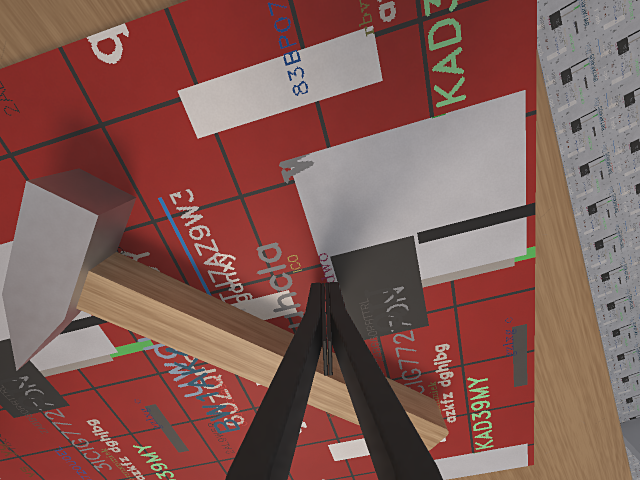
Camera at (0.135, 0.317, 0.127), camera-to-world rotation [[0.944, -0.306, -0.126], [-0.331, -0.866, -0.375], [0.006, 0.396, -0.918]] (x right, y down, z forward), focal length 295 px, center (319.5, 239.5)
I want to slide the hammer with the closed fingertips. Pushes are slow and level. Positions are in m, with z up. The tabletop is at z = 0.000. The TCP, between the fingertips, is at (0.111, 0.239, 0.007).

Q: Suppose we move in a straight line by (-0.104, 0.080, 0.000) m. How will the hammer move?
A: It slides, and turns counterclockwise by about 40° (seen from above).
